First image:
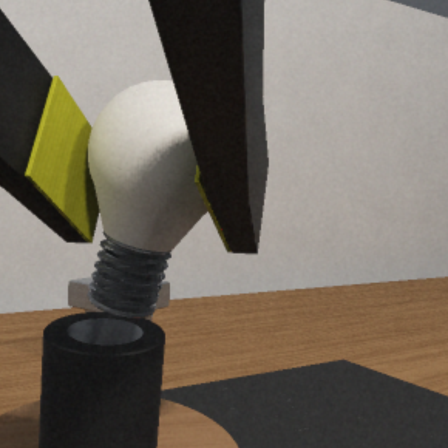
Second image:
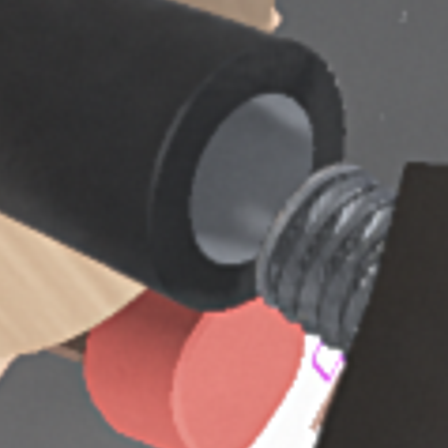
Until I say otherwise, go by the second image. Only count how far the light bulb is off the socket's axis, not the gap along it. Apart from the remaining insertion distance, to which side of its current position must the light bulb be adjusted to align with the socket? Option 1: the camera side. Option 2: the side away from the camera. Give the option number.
1
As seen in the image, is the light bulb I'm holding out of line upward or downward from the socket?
downward
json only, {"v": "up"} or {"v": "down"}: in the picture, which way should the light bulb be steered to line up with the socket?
{"v": "up"}
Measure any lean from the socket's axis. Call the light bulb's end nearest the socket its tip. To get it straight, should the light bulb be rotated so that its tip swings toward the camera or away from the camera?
Away from the camera
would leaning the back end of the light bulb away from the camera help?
no
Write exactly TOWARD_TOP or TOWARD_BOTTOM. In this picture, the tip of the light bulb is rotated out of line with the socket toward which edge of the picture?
TOWARD_TOP
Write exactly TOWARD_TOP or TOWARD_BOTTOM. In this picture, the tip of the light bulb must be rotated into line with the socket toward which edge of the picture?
TOWARD_BOTTOM
